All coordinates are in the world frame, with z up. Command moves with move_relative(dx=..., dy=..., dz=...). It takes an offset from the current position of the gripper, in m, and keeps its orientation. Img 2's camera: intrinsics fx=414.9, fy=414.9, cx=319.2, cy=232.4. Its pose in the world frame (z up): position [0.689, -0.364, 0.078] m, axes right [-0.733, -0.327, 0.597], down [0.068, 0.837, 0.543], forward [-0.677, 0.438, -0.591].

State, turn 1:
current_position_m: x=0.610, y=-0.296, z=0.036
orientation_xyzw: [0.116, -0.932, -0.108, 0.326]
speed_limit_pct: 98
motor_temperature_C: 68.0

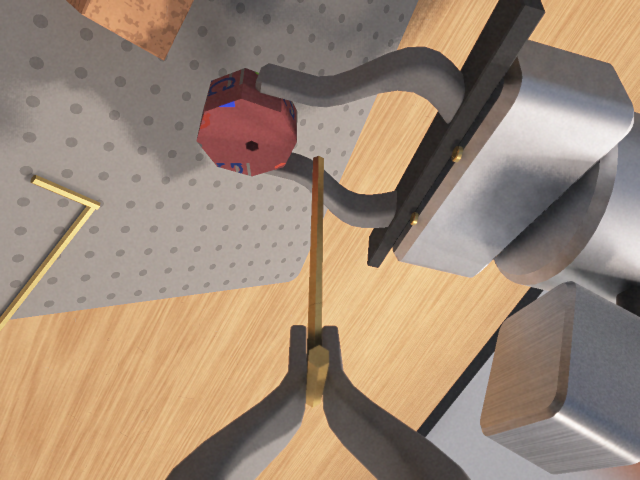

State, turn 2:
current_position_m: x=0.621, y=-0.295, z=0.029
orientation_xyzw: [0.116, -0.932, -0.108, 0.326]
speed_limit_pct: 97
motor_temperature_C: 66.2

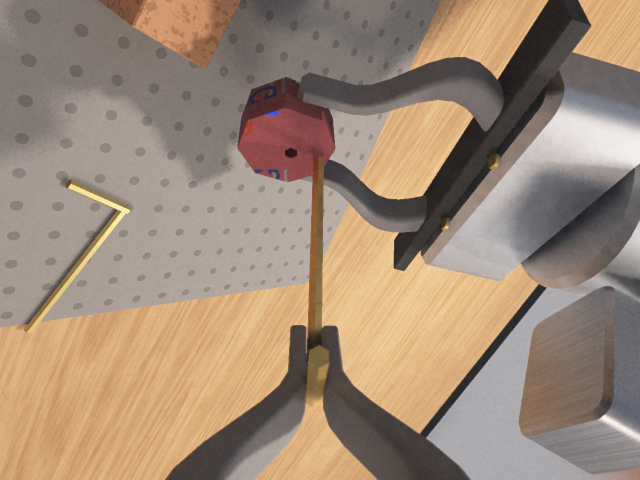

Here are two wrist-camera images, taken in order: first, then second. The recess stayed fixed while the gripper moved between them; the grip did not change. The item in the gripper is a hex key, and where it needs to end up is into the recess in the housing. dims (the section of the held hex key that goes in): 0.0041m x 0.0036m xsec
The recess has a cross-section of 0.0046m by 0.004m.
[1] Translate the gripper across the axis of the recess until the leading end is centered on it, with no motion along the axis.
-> move_relative(dx=0.007, dy=0.002, dz=-0.005)

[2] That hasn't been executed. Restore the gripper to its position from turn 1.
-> move_relative(dx=-0.011, dy=-0.001, dz=0.007)

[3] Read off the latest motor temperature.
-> 66.2 C
